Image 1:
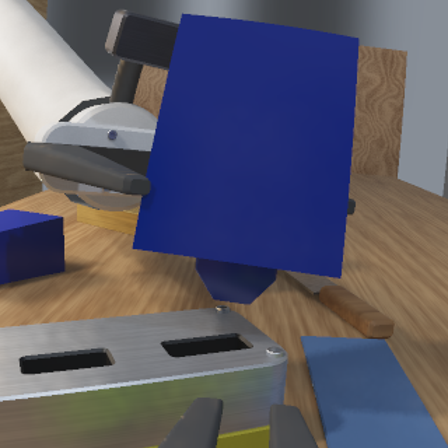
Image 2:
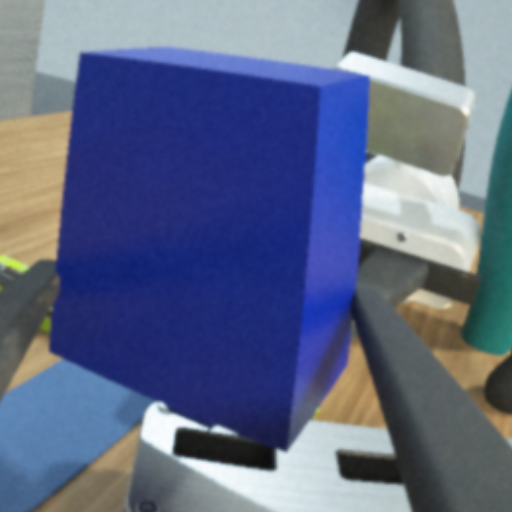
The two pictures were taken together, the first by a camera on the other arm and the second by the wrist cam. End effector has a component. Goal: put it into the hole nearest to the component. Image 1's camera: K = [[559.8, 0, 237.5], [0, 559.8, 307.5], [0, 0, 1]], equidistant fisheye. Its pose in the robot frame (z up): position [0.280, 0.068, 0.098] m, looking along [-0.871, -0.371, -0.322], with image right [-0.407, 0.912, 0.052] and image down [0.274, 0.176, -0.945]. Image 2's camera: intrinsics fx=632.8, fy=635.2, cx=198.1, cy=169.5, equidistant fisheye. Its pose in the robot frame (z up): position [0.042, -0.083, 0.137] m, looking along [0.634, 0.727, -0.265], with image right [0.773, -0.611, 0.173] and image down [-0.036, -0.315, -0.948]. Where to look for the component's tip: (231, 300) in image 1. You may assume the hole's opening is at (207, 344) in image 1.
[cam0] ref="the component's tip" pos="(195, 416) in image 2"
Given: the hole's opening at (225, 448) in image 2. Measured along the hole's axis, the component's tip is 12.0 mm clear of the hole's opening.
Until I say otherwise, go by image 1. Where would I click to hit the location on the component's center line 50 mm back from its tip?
(254, 138)
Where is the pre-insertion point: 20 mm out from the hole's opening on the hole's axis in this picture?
(209, 281)
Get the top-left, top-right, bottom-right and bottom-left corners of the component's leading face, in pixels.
(214, 295), (250, 300), (249, 305), (213, 299)
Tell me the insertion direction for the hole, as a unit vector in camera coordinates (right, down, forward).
[-0.05, 0.95, 0.32]
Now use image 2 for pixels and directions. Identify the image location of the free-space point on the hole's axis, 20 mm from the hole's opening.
(241, 386)
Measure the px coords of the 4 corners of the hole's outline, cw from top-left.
(178, 426), (273, 442), (274, 470), (174, 454)
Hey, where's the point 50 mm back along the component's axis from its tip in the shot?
(213, 218)
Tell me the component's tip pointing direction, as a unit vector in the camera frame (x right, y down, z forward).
[-0.08, 0.96, 0.27]
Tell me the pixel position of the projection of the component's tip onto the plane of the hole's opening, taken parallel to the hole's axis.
(186, 453)
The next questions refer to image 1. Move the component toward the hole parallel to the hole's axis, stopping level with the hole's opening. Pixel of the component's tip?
(230, 336)
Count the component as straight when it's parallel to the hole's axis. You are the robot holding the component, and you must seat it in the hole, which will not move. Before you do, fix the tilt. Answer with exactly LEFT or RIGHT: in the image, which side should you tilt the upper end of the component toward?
LEFT
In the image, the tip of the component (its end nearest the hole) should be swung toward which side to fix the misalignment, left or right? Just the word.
right
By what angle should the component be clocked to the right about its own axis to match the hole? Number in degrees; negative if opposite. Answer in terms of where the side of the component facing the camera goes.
26
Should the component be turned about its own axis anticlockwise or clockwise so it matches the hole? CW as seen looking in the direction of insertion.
anticlockwise
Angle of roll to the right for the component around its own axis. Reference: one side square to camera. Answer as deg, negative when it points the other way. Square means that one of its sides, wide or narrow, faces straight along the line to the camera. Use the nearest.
-1
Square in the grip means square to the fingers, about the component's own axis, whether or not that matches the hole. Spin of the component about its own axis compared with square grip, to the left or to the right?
left
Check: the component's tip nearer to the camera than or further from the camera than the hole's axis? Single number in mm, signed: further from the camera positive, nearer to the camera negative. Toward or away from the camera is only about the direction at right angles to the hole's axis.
7.8
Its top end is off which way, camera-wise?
Away from the camera.
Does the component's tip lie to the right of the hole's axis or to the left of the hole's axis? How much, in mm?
right, 7.0 mm
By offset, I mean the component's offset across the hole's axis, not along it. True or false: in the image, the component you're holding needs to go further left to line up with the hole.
True
